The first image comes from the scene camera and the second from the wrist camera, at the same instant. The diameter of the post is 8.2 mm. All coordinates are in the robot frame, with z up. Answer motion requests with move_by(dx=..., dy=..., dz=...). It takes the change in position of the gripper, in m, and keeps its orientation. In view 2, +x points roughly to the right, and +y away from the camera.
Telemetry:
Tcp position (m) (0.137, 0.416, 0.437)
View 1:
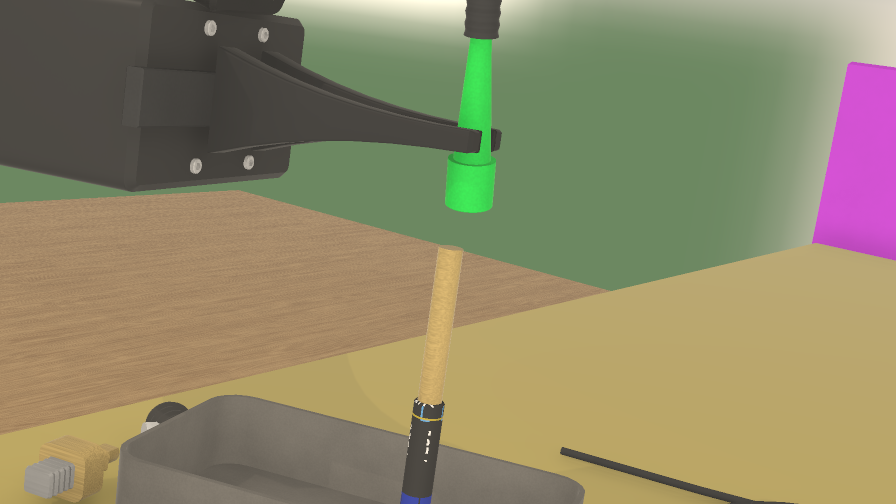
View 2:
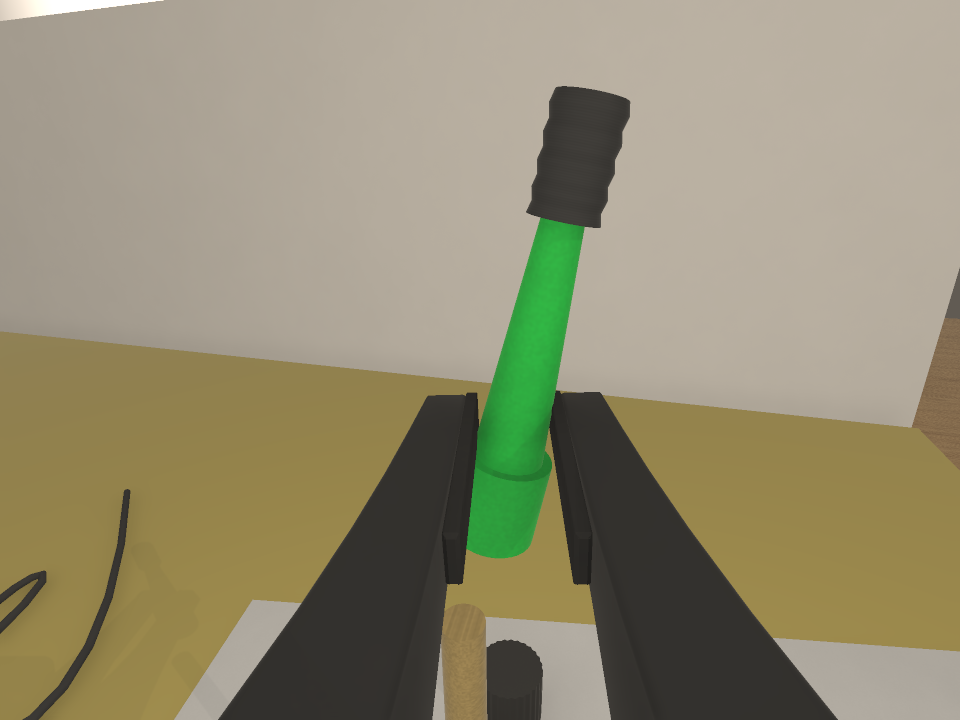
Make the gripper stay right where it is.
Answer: move_by(dx=0.000, dy=0.000, dz=0.000)

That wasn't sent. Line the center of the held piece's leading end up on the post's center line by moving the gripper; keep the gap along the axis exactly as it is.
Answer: move_by(dx=-0.005, dy=-0.005, dz=0.000)
